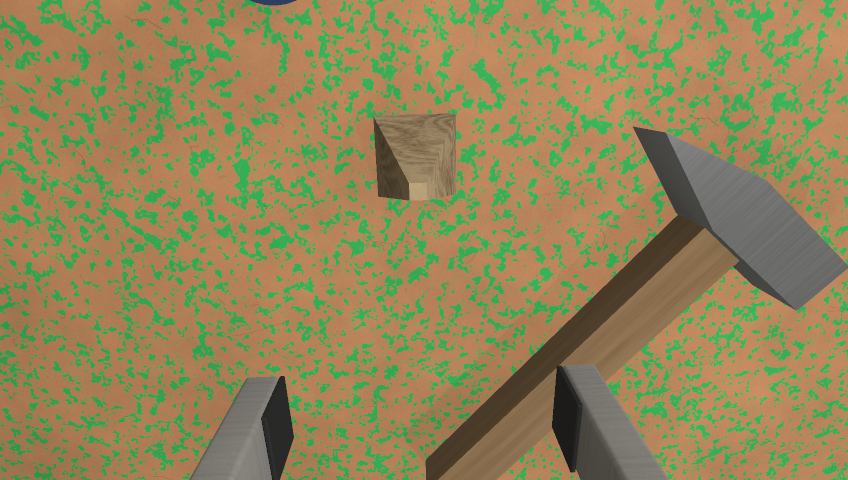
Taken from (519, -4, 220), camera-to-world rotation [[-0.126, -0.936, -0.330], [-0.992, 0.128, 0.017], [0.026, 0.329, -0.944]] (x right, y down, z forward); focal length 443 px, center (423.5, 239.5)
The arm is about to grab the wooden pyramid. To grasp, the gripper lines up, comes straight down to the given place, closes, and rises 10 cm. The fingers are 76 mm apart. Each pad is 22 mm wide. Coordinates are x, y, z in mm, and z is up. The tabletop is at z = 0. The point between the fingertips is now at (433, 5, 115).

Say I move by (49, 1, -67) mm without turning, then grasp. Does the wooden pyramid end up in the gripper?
Yes

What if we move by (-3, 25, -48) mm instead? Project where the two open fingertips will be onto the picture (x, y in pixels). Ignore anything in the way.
(260, 338) and (454, 330)

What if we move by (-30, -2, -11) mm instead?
(325, 456) and (554, 447)

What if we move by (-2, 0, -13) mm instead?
(302, 383) and (541, 373)

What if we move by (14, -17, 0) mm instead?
(340, 356) and (614, 346)

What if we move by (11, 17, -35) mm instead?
(260, 320) and (474, 312)

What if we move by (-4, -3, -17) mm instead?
(314, 380) and (546, 371)
